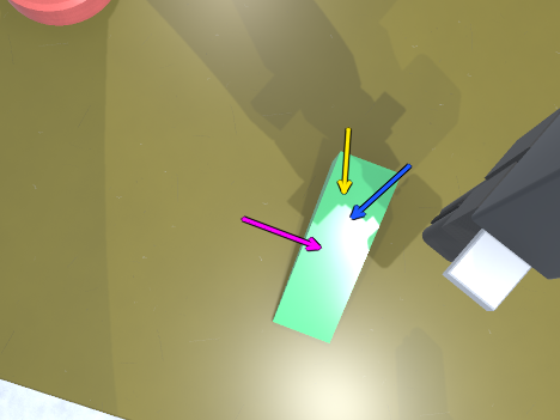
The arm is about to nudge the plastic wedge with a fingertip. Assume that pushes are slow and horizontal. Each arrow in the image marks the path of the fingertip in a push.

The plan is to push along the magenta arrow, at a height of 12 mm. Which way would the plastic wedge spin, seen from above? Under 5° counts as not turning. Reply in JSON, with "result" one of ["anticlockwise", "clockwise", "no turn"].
{"result": "anticlockwise"}
